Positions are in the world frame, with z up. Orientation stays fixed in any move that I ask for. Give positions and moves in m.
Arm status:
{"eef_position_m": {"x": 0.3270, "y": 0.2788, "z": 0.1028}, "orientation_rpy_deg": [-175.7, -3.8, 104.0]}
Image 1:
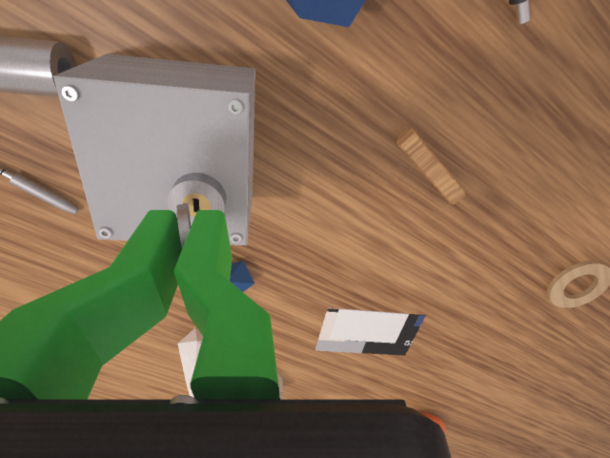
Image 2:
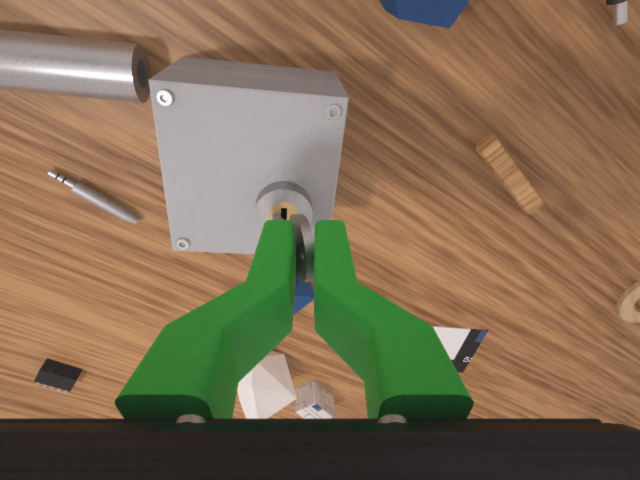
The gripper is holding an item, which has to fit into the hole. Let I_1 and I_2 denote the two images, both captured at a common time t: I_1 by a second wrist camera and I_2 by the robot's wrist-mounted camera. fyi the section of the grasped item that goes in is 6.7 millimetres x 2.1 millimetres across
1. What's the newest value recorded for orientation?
[-175.7, -3.8, 104.0]
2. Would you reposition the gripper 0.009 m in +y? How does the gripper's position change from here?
{"x": 0.0000, "y": 0.0090, "z": 0.0000}
